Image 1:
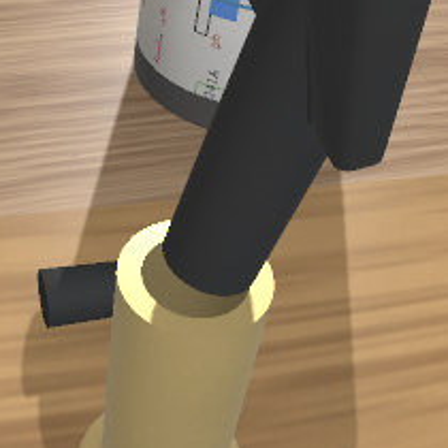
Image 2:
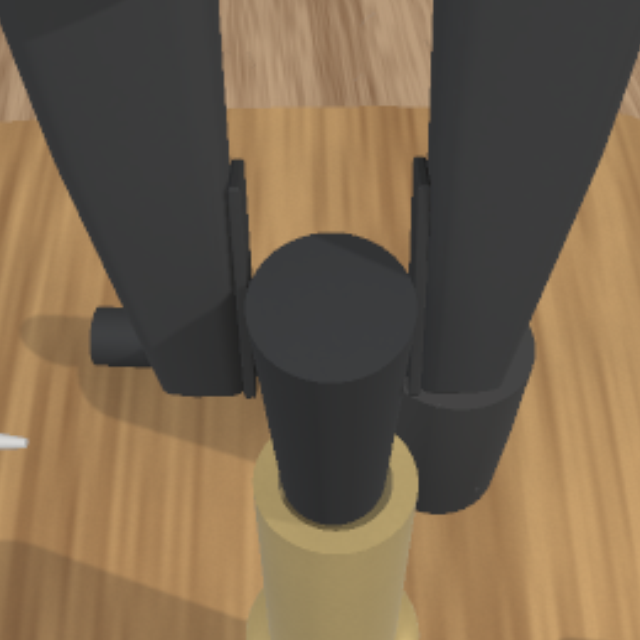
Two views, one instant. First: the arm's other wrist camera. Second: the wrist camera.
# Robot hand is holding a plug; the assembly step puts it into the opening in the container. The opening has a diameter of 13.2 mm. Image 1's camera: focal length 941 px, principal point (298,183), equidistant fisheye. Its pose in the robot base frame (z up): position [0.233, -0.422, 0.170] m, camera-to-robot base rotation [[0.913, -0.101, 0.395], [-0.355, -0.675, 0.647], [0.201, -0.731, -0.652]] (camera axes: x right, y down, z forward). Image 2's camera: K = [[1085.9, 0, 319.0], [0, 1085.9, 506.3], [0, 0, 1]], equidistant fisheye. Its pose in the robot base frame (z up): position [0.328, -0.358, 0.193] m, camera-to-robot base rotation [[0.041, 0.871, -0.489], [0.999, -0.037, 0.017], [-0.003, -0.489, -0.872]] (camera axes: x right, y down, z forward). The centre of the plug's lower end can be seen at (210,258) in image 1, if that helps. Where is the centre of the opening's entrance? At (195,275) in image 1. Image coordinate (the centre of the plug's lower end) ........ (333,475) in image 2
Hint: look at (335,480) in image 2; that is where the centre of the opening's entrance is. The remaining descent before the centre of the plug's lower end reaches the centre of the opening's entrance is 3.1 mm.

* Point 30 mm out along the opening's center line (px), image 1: (235,70)
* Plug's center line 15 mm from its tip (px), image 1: (256,163)
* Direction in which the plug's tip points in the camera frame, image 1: [-0.39, 0.72, 0.57]
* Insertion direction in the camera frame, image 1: [-0.20, 0.73, 0.65]
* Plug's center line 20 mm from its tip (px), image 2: (332,404)
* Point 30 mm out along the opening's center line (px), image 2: (338,311)
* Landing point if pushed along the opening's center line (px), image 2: (333,489)
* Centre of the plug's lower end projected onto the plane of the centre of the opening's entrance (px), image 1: (206,276)

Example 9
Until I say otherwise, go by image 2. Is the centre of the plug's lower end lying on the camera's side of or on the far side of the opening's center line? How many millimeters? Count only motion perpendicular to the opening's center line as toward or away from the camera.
1.2 mm to the camera's side

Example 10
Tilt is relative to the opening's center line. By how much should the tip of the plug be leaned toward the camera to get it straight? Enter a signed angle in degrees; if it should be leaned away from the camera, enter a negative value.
12°

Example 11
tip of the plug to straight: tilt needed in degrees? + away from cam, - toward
-12°
